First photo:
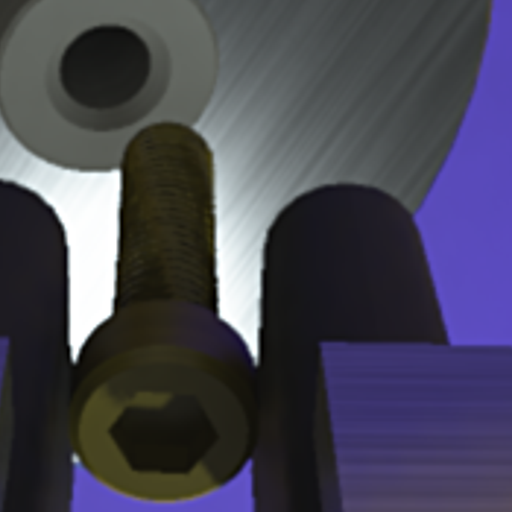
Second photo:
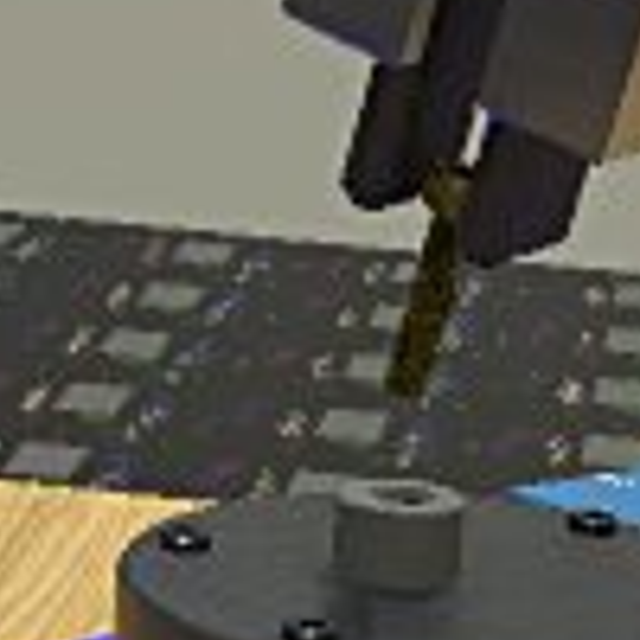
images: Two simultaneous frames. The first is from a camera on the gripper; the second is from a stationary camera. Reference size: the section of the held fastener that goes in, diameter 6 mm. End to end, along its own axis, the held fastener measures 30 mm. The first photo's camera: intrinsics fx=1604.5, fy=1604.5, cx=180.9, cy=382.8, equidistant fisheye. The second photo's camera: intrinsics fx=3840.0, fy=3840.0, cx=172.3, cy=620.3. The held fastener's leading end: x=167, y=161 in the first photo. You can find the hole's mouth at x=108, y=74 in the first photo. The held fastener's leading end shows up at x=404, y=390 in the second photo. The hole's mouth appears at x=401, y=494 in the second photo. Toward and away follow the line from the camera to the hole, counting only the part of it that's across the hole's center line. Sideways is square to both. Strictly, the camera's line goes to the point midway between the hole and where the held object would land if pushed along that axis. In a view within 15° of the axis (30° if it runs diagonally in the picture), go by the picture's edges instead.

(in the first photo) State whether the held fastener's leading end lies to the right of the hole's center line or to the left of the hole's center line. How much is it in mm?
0.9 mm right
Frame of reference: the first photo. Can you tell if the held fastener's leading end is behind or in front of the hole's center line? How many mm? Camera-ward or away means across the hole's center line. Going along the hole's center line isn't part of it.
0.4 mm behind
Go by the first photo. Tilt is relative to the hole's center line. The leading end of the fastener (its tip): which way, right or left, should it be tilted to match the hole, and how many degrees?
Left, 12°
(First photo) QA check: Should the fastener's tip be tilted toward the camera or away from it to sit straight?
The tip should be tilted 9° toward the camera.
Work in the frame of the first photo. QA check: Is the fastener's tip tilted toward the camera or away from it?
The tip is tilted 9° away from the camera.
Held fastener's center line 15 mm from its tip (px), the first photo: x=165, y=278
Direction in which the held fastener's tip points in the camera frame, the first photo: [0.00, -0.55, 0.83]
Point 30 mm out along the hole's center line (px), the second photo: x=422, y=261
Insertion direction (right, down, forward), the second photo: [-0.07, 0.95, 0.29]
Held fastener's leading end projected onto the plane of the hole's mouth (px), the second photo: x=395, y=493
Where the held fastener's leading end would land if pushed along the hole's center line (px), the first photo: x=122, y=72
